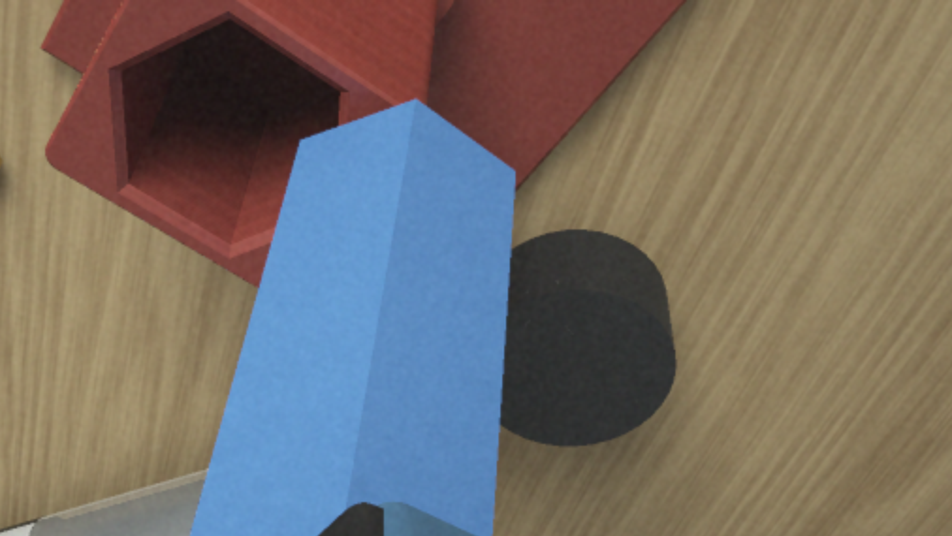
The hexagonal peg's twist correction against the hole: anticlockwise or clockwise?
The twist correction is anticlockwise.
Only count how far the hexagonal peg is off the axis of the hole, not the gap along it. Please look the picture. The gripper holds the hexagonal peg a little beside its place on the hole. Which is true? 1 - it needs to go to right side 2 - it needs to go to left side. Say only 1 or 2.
2
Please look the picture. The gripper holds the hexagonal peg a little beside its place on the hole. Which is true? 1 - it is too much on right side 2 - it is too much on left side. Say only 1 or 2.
1
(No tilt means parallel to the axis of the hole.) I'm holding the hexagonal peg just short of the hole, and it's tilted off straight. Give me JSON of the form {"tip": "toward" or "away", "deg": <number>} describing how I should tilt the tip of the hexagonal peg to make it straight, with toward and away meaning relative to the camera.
{"tip": "away", "deg": 3}
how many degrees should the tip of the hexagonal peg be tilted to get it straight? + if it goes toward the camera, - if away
-3°
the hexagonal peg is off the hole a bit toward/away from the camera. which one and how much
away, 1.4 mm
